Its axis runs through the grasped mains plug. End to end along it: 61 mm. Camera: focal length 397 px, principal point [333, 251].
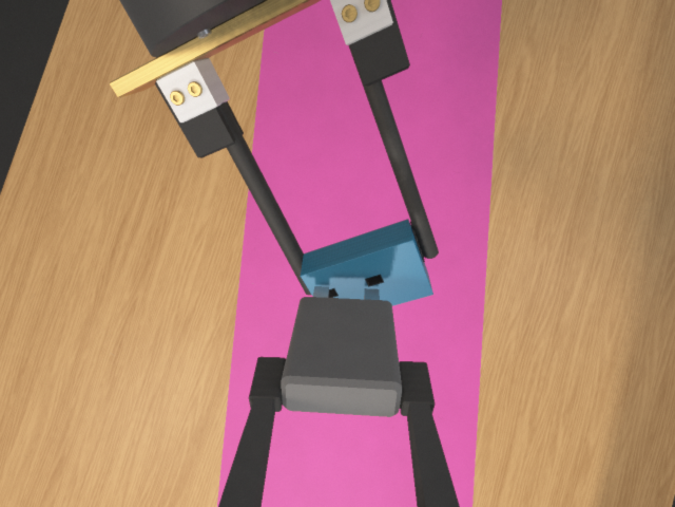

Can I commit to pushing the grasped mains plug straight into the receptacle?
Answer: No. Tilt the grasped mains plug's back end 8 degrees further from the camera, pivoting on its tip. Turn it 24 degrees anticlockwise, as seen from its back end. Move the grasped mains plug 2 mm to the right and 1 mm further from the camera. Then push it straight in.

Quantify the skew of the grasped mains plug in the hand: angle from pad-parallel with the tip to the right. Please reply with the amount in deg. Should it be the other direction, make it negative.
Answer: 2

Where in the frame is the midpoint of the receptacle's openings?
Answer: [351, 287]

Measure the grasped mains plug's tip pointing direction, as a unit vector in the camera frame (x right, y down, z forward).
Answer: [0.06, -0.47, 0.88]

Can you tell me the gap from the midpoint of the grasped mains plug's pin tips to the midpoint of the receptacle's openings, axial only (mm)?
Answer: 3

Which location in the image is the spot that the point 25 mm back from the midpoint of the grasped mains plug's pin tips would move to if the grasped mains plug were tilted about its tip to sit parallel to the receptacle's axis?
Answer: [346, 333]

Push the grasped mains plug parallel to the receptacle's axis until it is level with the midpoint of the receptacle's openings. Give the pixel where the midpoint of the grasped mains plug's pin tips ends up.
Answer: [346, 285]
